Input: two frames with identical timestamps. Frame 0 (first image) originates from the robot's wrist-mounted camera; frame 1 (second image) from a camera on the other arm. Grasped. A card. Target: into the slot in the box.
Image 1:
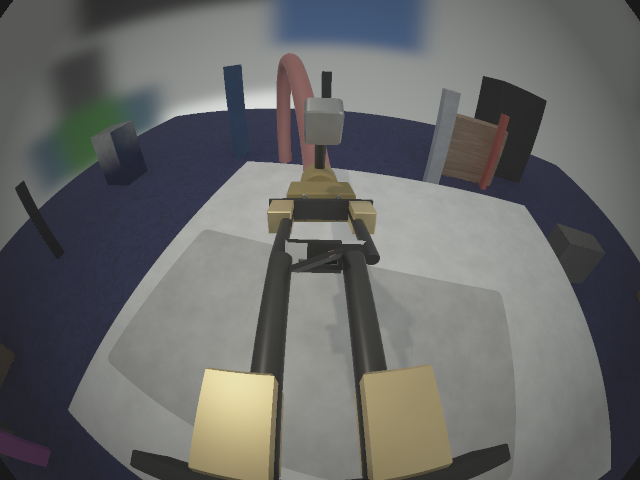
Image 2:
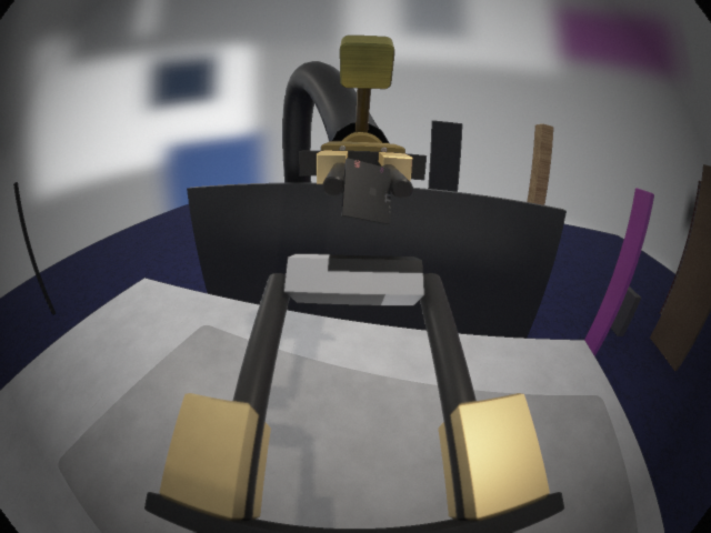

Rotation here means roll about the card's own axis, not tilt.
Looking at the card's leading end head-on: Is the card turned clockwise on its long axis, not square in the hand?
Yes
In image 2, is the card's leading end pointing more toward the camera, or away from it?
Toward
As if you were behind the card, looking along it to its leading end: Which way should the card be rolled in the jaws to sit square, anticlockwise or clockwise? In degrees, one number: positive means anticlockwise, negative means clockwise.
-19
